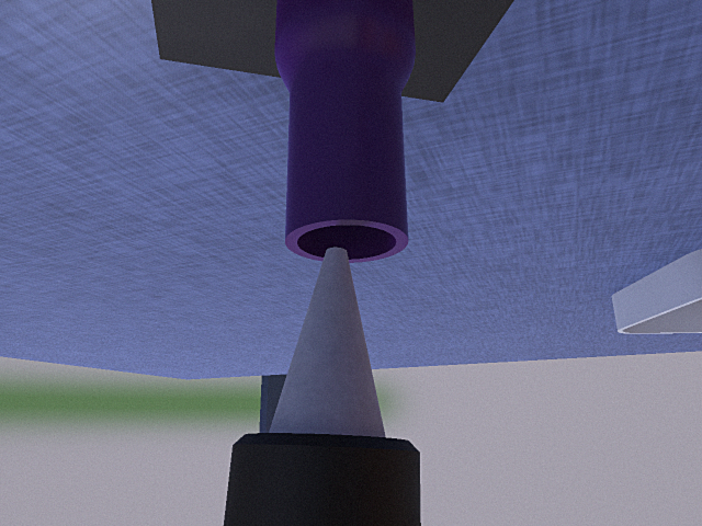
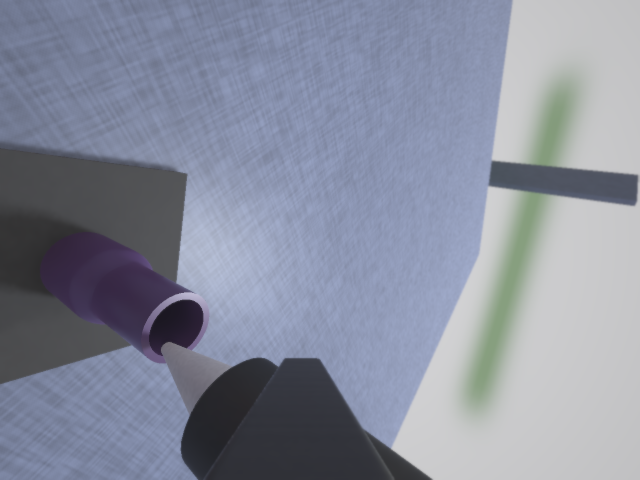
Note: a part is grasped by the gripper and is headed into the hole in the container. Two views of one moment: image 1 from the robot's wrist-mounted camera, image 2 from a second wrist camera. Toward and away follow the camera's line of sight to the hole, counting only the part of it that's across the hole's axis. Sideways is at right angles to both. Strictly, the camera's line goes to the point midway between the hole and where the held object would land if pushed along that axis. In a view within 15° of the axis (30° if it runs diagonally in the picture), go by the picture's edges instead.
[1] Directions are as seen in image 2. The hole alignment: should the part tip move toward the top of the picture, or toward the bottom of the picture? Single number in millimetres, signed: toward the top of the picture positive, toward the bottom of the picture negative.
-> +4

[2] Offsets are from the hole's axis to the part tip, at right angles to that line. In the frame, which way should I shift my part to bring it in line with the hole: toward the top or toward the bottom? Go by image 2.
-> top

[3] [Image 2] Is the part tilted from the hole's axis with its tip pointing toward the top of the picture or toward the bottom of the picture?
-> up

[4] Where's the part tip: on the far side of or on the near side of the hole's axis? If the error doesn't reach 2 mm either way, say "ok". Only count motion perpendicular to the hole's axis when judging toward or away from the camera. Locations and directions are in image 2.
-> ok

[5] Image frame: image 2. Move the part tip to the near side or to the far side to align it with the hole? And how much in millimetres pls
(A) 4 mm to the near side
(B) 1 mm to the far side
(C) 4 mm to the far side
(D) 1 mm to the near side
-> B

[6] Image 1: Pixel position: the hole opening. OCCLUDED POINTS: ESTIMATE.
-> (346,243)

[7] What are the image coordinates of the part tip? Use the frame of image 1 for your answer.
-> (336,251)

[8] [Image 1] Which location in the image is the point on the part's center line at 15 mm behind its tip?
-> (329,385)

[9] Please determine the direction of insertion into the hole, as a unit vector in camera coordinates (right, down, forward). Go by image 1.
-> [-0.01, -0.95, 0.31]

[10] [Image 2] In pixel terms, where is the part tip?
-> (166,347)

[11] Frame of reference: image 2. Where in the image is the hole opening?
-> (178,327)

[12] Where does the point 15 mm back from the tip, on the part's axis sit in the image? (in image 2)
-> (212,390)

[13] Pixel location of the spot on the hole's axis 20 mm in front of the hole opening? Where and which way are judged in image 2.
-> (245,371)

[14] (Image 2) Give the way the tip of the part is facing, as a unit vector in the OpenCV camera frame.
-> [-0.77, -0.29, 0.57]

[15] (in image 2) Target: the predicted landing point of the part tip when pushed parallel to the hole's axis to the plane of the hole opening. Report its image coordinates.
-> (160,342)

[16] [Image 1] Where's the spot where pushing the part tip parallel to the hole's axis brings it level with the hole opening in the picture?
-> (336,231)

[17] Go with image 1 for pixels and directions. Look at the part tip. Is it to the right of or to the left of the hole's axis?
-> left

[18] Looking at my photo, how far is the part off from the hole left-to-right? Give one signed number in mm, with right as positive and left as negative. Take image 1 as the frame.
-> -1 mm
